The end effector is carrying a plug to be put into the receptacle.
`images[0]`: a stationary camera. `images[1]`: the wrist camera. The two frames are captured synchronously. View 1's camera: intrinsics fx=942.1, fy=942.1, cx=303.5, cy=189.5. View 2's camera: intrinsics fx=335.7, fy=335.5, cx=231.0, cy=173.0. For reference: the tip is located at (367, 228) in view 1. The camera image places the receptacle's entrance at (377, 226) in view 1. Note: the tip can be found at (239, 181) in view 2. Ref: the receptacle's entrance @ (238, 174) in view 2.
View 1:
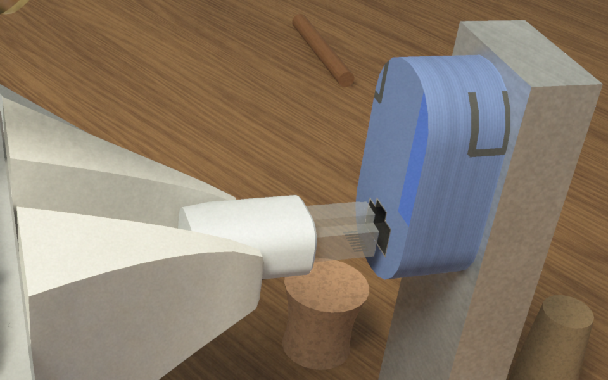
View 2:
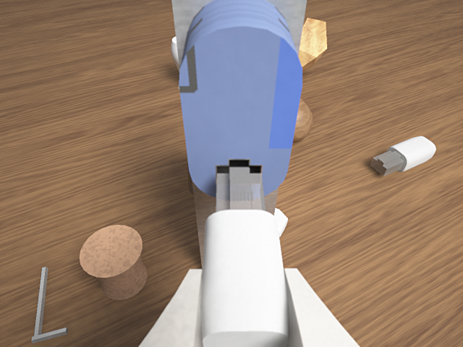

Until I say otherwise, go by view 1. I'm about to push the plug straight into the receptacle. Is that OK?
Yes. It's lined up and straight, so slide it straight in.

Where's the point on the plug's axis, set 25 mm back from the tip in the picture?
(259, 238)

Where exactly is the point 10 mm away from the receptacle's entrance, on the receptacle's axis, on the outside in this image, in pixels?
(335, 230)

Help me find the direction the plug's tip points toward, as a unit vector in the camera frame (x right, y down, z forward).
[0.94, -0.07, 0.33]

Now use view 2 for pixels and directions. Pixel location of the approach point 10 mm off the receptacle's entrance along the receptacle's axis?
(239, 203)

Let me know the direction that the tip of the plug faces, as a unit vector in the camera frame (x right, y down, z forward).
[-0.01, -0.70, 0.71]

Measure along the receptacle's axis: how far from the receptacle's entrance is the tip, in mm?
2.4 mm

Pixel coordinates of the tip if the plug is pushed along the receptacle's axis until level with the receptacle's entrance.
(238, 175)

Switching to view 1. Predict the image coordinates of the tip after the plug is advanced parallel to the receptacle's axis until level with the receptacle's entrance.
(377, 227)
